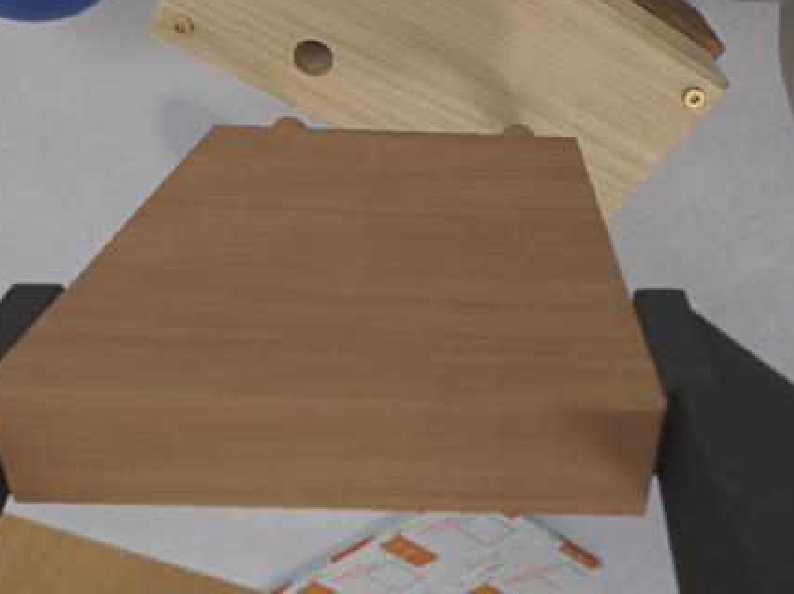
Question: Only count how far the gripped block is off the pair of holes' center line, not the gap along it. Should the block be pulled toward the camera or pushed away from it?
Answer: pulled
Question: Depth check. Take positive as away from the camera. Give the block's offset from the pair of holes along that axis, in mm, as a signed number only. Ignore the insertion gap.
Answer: +3.6
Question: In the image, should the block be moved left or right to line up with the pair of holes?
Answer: Right
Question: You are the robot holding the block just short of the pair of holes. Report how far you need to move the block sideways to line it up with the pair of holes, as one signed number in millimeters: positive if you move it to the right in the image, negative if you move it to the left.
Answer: +1.6 mm
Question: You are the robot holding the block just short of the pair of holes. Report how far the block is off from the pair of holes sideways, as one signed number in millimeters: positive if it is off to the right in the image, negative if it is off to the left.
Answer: -1.6 mm
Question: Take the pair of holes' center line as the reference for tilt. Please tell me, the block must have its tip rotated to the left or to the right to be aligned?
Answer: To the left.
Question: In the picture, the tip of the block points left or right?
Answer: right
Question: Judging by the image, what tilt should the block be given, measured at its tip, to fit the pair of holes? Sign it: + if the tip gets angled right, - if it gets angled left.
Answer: -2°
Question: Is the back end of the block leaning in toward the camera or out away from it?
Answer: toward
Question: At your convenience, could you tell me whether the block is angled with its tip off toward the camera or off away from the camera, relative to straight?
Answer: Away
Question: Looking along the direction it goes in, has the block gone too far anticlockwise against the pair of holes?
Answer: Yes
